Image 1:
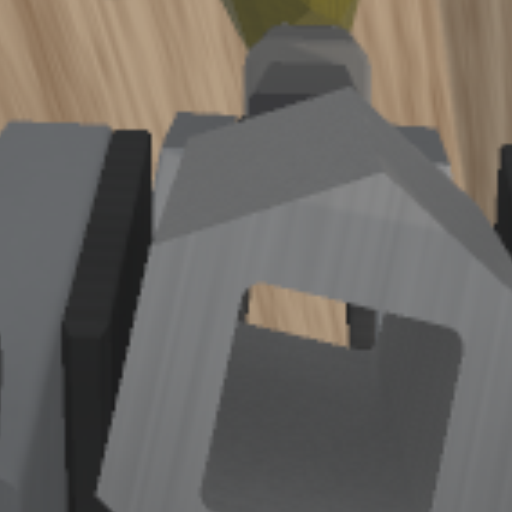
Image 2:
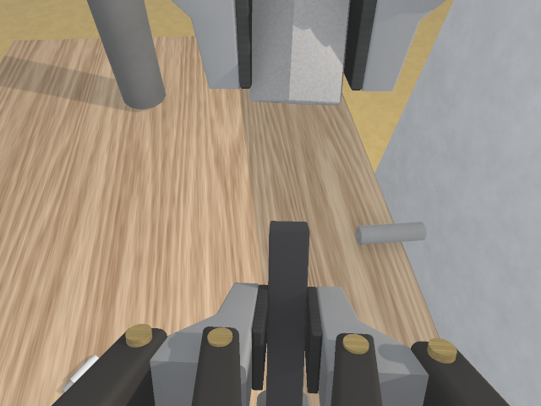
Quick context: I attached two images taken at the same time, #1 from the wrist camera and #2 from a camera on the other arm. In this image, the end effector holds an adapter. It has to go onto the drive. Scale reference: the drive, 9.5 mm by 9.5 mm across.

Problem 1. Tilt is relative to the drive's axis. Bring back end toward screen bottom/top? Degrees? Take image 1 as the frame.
Toward screen top, 4°
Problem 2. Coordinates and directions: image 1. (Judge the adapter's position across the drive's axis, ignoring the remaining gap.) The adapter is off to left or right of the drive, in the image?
Right
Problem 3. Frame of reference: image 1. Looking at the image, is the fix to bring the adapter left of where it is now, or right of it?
The fix is to bring it left.
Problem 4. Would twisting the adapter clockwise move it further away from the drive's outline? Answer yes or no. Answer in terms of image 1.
Yes
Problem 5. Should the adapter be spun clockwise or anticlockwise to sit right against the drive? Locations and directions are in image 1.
anticlockwise
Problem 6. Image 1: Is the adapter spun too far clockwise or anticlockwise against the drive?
clockwise
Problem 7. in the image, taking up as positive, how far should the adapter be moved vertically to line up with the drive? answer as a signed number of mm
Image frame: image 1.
+3 mm
